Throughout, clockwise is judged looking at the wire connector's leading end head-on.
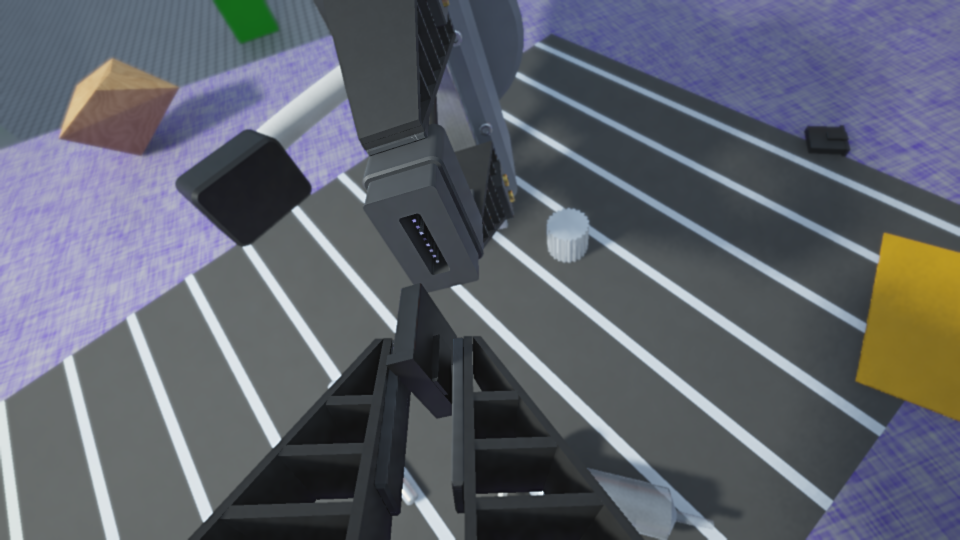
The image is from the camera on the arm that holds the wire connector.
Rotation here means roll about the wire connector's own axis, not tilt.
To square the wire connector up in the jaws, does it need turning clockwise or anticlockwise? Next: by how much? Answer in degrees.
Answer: Anticlockwise, 20°

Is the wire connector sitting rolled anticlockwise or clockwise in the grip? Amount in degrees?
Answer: Clockwise, 20°
